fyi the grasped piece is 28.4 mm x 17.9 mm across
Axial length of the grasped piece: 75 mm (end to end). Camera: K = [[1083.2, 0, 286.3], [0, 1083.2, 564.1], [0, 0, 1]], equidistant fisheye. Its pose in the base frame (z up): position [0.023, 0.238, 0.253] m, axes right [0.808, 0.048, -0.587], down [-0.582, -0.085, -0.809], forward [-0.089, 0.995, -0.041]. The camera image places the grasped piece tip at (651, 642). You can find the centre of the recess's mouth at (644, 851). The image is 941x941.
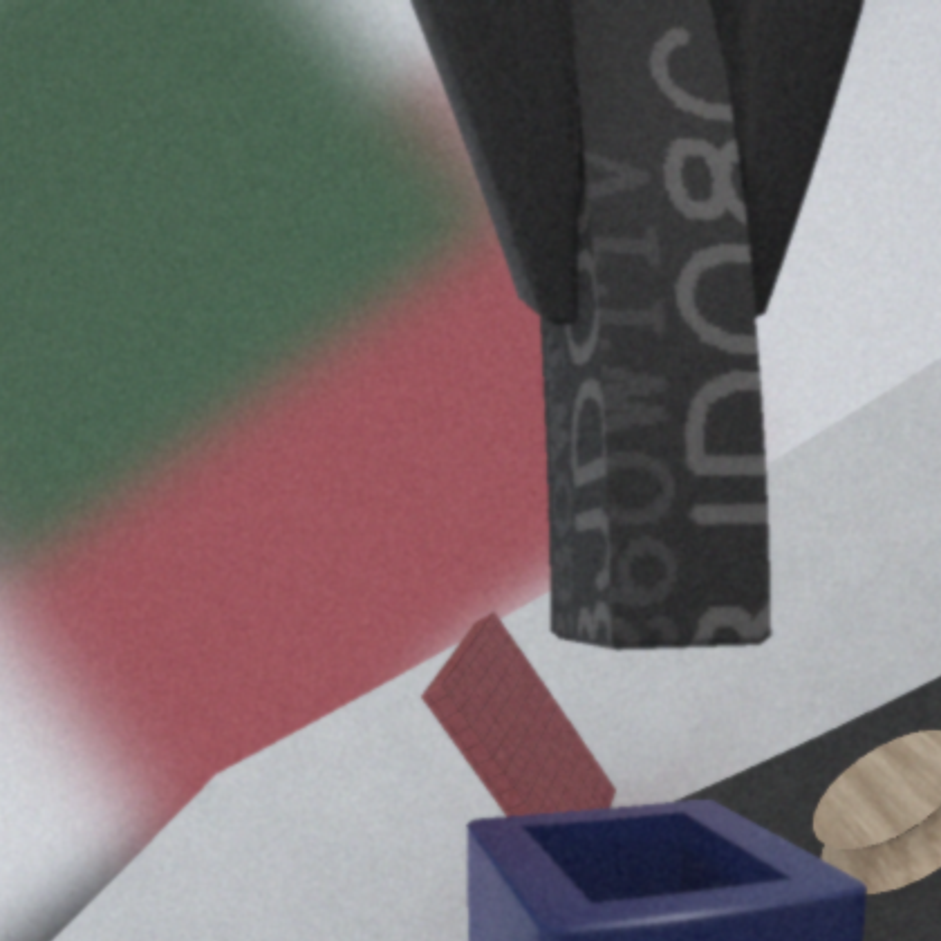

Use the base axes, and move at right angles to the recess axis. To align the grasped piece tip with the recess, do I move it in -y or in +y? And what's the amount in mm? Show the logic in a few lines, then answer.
Move right ≈ -1.0 mm, along [0.82, -0.27, -0.51]
Move away from the camera ≈ -12.9 mm, along [0.18, 0.96, -0.22]
y: -1.0 × -0.27 + -12.9 × 0.96 = -12.1 mm
Answer: -y, 12.1 mm
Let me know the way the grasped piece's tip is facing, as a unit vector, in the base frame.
[-0.57, -0.11, -0.82]
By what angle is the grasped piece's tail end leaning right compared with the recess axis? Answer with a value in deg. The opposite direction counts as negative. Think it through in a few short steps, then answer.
Tip at (651, 642)
50 mm back along its center line: (630, 220)
If it were straight, that would be at (622, 217)
The difference has a component of 8.1 px right
At about 8.25 px/mm, that's 8.1 / 8.25 = 1.0 mm
Its tail end leans asin(1.0 / 50) = 1° that way, so its tip points left
Answer: 1
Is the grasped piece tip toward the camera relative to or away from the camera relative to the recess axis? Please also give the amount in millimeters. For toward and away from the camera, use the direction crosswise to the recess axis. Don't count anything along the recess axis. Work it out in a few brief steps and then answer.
Tip at (651, 642), recess at (644, 851)
Gap along the axis ≈ 21.2 mm
Pushed straight in, it lands at (653, 822)
Its miss has a component of 28.9 px away from the camera
Scale that way ≈ 2.24 px/mm
Offset = 28.9 / 2.24 = 12.9 mm
Answer: Away, 12.9 mm
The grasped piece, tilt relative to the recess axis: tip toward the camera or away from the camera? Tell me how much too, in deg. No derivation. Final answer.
Toward, 1°
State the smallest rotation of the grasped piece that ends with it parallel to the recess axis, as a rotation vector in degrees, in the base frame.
[1, -1, -1]
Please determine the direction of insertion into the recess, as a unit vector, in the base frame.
[-0.55, -0.09, -0.83]
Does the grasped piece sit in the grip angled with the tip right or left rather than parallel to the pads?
Left
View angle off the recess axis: 75°
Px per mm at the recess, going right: 9.3
